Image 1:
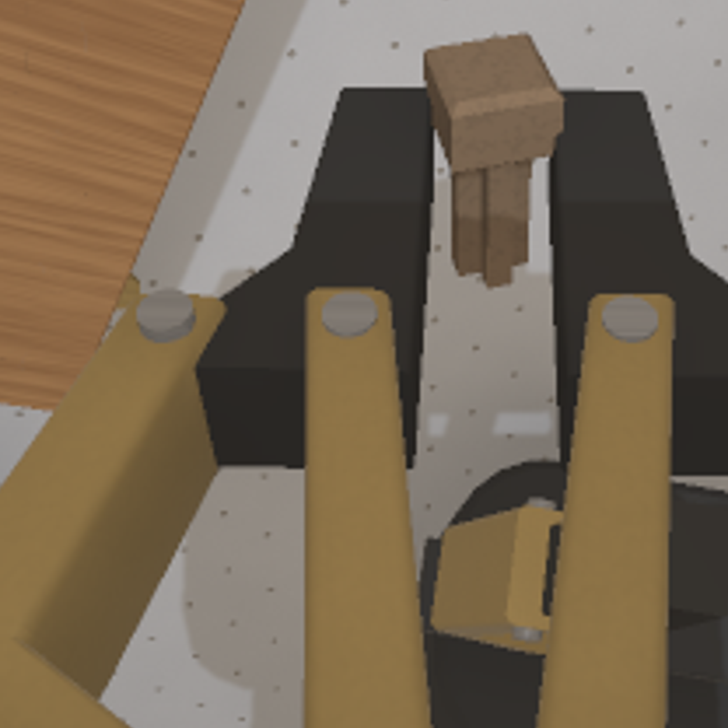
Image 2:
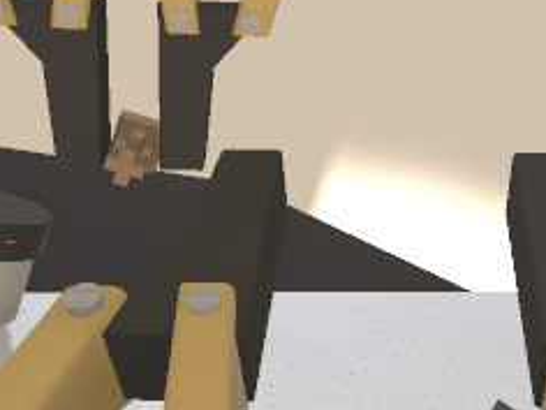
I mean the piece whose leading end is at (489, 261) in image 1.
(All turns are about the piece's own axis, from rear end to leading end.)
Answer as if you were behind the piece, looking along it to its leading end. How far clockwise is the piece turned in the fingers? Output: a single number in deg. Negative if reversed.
-16.3

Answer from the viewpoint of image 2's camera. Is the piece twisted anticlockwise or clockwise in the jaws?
Clockwise
